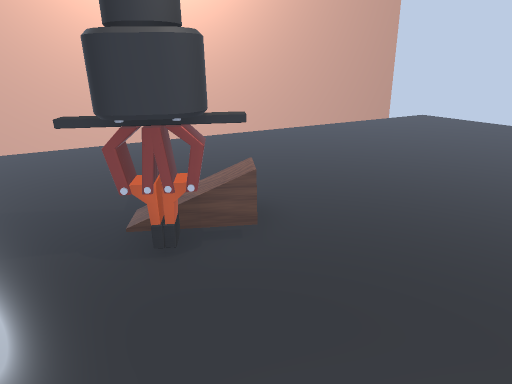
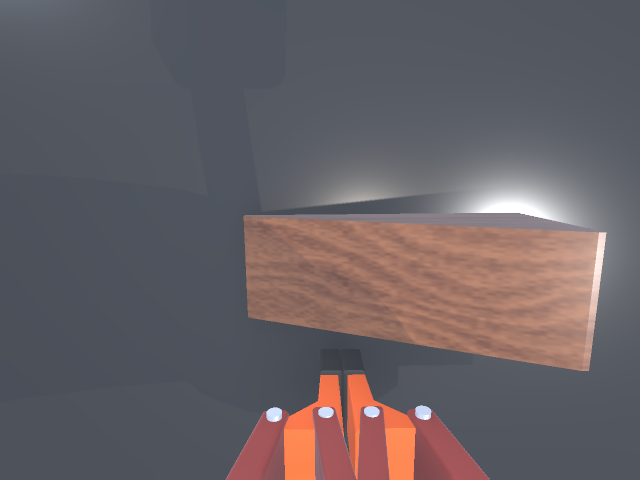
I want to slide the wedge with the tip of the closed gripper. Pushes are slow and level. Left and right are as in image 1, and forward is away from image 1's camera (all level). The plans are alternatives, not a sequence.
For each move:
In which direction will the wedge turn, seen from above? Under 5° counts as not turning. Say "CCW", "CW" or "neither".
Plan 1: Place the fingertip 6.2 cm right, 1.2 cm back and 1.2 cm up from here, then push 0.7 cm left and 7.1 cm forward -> CCW
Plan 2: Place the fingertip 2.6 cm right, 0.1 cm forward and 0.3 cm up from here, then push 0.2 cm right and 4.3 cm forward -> neither
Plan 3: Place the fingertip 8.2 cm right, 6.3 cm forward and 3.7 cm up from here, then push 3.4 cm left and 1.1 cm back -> neither
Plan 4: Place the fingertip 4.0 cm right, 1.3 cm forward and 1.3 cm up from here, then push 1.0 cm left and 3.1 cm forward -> neither
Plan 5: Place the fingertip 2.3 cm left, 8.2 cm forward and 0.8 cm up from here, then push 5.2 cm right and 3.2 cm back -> CCW
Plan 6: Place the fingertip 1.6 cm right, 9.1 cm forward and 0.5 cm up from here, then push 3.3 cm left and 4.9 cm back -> CCW
